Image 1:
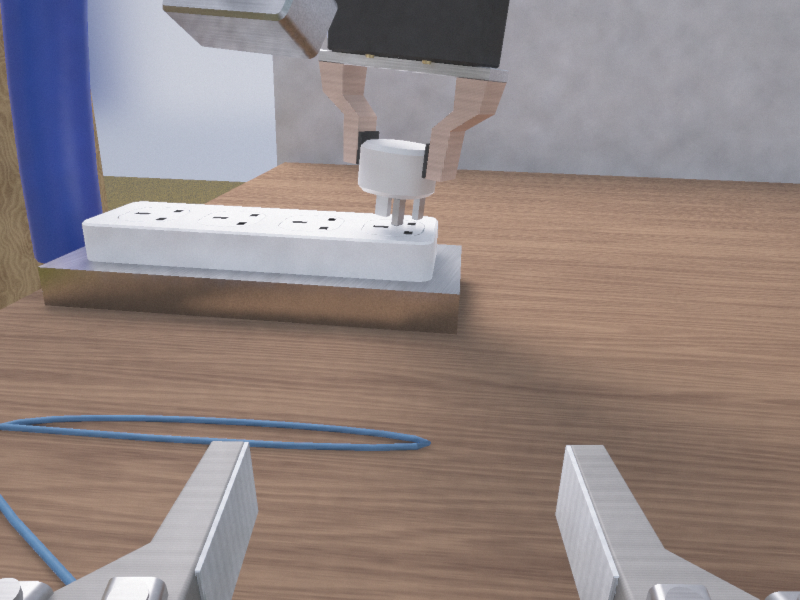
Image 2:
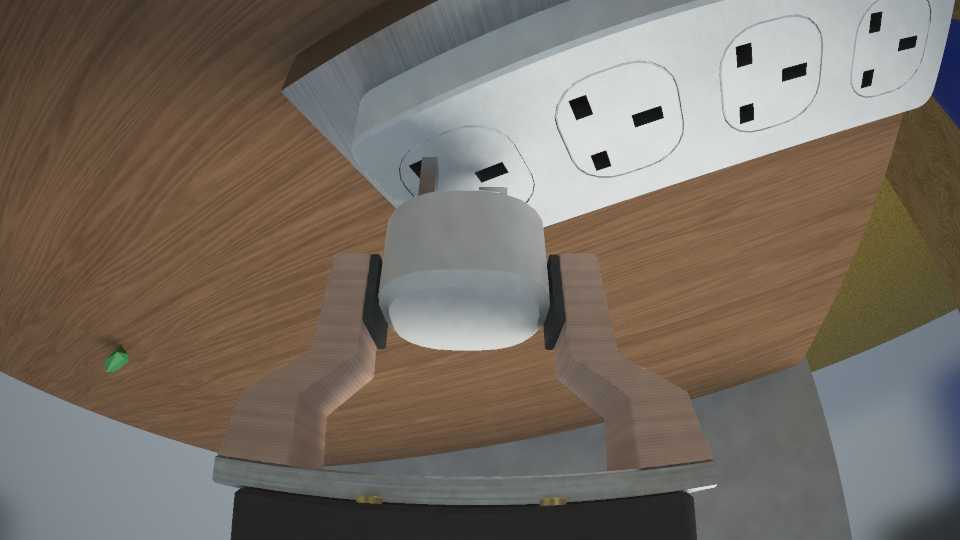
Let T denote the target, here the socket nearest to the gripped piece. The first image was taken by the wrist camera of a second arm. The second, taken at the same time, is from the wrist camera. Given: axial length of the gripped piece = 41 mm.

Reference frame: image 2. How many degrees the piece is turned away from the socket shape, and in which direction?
25.8° clockwise

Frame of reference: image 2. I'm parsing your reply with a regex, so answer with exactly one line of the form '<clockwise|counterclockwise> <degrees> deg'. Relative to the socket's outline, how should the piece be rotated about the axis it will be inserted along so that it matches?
counterclockwise 25.8 deg

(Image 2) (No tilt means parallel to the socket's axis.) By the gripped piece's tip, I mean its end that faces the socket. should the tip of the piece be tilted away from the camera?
yes

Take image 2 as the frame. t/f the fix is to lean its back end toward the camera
true

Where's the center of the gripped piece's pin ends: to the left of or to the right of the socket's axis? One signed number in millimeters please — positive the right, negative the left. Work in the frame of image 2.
-0.8

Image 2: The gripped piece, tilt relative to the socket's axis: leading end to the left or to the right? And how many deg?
Right, 4.1°

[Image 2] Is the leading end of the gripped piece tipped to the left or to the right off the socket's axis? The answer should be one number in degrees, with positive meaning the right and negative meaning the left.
4.1

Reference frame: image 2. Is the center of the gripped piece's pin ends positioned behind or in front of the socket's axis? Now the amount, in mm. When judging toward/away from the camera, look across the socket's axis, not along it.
In front, 2.1 mm
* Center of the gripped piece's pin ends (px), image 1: (393, 218)
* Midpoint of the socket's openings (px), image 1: (393, 227)
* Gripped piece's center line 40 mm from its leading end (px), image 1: (400, 147)
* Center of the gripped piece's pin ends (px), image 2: (466, 190)
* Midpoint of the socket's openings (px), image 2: (468, 181)
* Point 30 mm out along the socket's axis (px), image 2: (475, 264)
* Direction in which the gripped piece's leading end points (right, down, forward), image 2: [0.00, -0.85, 0.52]
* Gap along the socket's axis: 5.6 mm
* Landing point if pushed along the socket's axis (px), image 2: (465, 176)
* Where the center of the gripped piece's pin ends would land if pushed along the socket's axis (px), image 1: (393, 228)

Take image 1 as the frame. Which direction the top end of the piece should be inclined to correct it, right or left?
It should be inclined to the left.

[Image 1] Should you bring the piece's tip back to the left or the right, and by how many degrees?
The right, 4.4°
